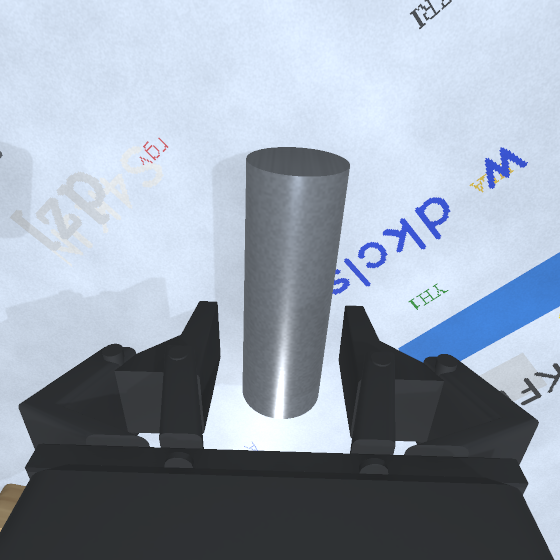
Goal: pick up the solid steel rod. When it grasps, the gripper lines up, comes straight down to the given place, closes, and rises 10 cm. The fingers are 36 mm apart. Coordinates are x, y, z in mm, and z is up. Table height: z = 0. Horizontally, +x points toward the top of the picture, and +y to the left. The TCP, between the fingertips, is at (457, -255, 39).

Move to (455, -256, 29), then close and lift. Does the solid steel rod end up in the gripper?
No.

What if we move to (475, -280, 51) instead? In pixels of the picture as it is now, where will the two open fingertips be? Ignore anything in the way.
(304, 304) and (449, 308)

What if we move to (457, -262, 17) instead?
(248, 290) and (355, 293)
